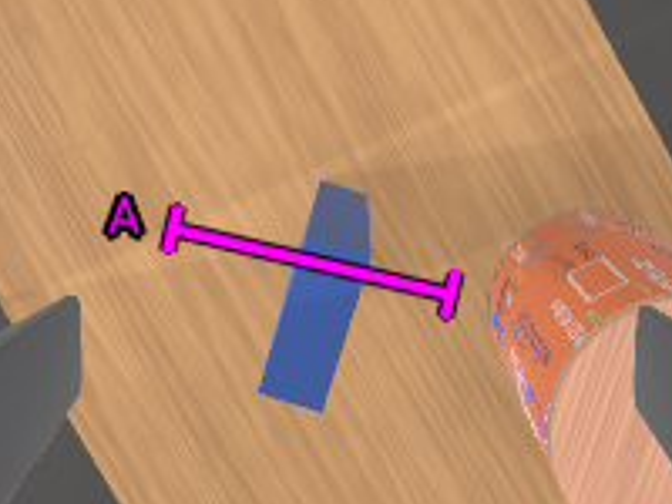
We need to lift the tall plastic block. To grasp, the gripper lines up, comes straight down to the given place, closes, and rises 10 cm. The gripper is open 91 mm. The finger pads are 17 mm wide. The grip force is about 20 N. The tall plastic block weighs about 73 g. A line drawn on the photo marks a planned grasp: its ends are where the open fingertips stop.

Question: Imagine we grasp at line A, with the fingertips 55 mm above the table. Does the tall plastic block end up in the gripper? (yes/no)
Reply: yes
